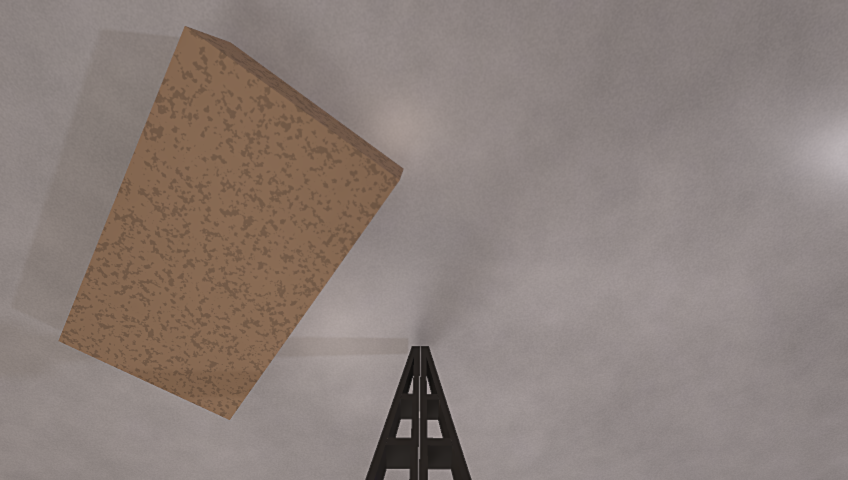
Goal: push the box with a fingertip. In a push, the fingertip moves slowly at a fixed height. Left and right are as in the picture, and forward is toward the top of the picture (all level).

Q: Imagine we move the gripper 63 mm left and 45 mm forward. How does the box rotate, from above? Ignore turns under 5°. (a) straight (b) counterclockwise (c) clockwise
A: a

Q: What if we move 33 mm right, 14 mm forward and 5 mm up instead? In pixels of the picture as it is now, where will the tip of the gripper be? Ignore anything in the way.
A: [507, 332]

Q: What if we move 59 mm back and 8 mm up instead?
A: [420, 472]

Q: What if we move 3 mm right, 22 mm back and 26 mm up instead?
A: [428, 451]

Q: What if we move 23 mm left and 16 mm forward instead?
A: [361, 320]
